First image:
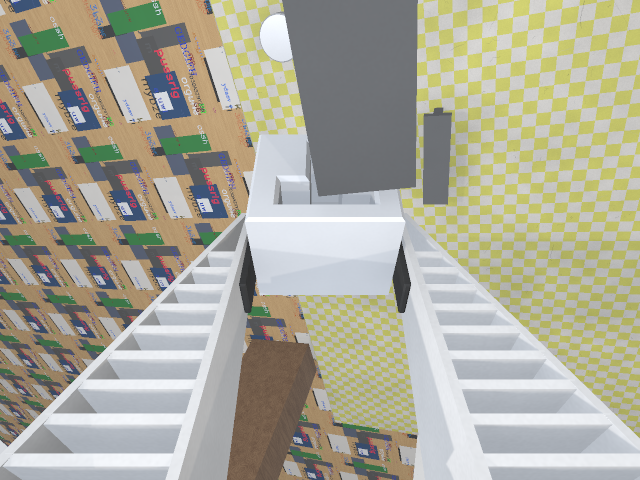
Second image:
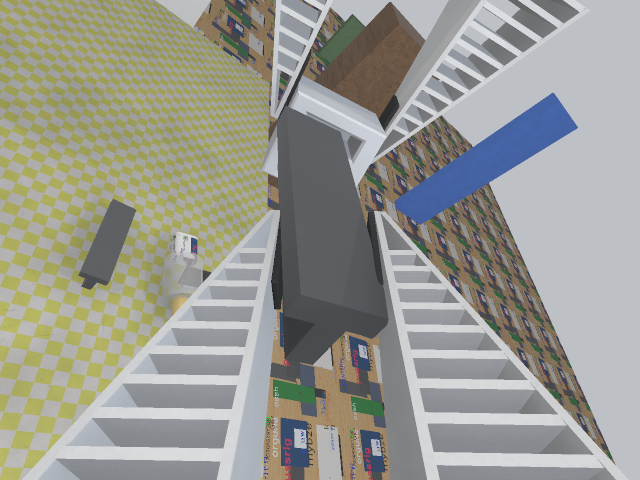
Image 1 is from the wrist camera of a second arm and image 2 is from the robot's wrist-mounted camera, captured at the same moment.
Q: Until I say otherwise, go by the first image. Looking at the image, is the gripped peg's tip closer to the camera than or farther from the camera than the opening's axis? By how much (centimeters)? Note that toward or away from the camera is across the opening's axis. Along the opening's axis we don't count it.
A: 0.0 cm

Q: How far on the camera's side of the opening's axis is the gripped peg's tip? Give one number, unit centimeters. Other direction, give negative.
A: 0.0

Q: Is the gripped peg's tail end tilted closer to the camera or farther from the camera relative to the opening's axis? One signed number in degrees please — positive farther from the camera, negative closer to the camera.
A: 7

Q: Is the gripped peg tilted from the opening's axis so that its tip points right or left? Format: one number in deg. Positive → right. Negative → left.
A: 9

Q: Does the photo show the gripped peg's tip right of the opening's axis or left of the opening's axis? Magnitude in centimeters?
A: 0.9 cm right
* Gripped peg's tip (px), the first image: (364, 166)
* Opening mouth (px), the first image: (326, 169)
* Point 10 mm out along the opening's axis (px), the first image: (326, 136)
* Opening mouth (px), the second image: (321, 155)
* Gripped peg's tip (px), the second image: (299, 144)
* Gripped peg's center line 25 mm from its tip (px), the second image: (304, 184)
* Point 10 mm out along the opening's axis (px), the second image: (321, 165)
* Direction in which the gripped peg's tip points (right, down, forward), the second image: [-0.10, -0.68, 0.73]
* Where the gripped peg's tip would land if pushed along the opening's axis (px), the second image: (299, 142)
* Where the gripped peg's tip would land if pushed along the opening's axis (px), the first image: (363, 172)

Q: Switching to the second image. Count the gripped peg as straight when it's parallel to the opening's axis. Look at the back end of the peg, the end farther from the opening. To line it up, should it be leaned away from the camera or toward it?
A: Toward it

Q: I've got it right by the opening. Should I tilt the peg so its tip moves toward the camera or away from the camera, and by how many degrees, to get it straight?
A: Tip away from the camera, 11°

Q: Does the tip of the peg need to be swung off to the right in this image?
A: Yes.

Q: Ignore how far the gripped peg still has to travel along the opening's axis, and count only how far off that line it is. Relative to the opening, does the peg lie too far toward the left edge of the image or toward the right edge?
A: It lies too far toward the left edge.

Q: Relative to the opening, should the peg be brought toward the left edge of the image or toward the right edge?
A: It should be brought toward the right edge.

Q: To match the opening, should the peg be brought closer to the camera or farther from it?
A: Farther
